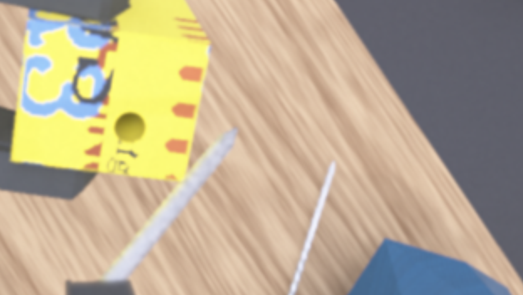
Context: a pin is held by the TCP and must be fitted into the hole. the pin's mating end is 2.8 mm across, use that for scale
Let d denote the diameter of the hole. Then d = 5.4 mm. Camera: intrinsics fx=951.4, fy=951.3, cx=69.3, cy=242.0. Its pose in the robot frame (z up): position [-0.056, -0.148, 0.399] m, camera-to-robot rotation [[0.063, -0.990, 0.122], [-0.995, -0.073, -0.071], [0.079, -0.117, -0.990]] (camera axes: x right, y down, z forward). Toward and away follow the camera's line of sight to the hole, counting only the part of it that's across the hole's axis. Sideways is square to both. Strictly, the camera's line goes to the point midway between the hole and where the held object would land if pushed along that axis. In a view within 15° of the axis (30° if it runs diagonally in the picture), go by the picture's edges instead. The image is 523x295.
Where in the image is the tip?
[236, 128]
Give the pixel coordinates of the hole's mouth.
[129, 127]
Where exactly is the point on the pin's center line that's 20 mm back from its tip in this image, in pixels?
[180, 196]
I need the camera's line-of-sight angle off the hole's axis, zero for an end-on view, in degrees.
19
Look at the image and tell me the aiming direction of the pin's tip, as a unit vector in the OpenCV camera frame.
[0.51, -0.56, 0.65]
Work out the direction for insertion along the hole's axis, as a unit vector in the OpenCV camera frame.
[-0.01, -0.43, 0.90]
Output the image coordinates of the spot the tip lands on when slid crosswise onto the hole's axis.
[133, 142]
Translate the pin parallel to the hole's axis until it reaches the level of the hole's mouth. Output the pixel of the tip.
[228, 114]
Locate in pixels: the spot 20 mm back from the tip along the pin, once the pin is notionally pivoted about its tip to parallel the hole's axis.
[261, 175]
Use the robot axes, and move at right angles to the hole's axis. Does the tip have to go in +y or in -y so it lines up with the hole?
+y
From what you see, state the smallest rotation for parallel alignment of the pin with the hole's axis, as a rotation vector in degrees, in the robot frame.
[26, 17, 16]
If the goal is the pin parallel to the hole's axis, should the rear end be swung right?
yes
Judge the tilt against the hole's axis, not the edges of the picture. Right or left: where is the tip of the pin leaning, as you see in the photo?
right
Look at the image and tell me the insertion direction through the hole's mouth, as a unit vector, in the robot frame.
[0.54, -0.02, -0.84]
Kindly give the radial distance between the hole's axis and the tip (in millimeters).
16.1
